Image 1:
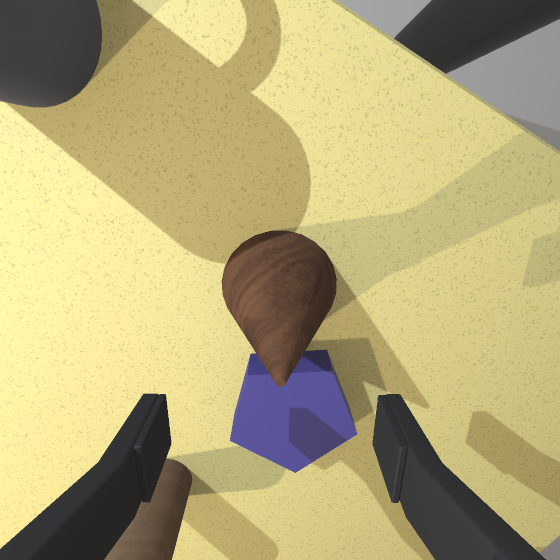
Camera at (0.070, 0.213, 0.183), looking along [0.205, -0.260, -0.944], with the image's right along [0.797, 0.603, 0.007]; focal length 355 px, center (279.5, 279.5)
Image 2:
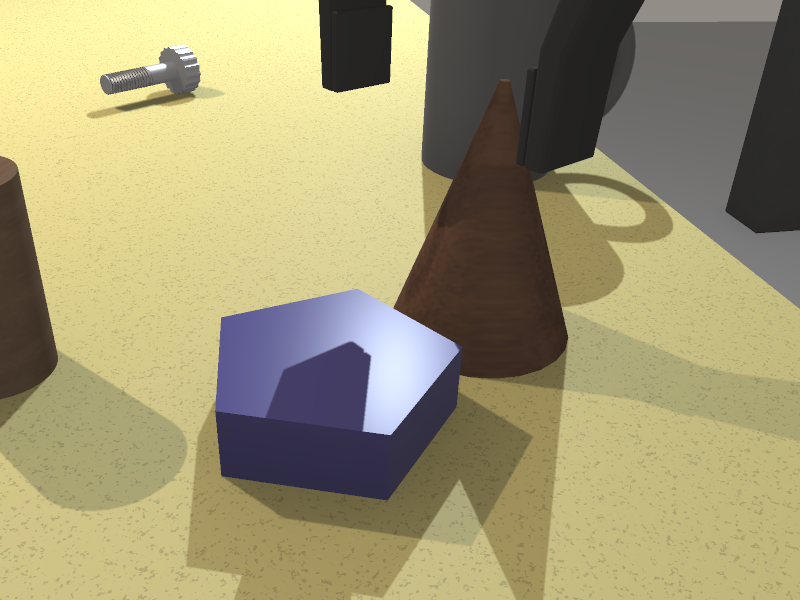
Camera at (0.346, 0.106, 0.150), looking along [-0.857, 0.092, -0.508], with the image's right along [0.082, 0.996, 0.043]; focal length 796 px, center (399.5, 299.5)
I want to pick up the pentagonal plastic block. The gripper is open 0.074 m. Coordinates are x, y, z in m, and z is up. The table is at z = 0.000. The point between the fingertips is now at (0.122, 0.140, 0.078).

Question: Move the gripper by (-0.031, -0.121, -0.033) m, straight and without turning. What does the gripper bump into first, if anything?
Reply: Nothing

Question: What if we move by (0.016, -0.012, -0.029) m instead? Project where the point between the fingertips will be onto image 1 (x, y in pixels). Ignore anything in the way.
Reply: (285, 409)

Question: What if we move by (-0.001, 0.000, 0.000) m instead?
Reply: (271, 418)
